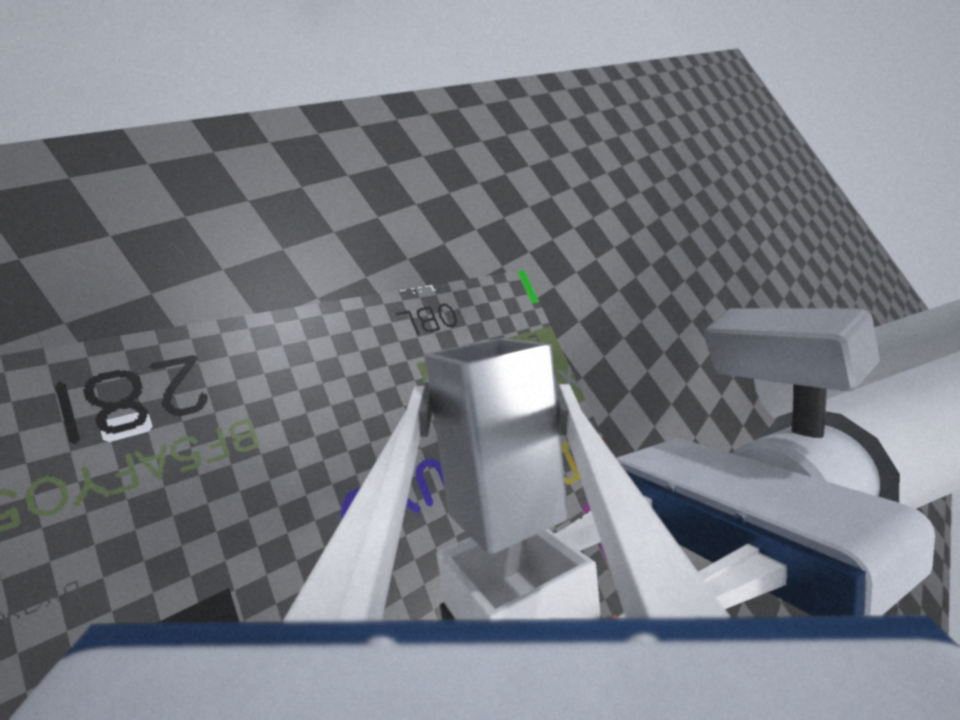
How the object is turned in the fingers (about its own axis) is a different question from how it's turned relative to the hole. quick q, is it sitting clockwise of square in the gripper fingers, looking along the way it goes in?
no

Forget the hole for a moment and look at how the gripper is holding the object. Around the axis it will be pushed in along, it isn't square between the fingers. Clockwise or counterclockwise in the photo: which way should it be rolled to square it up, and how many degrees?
clockwise, 28 degrees
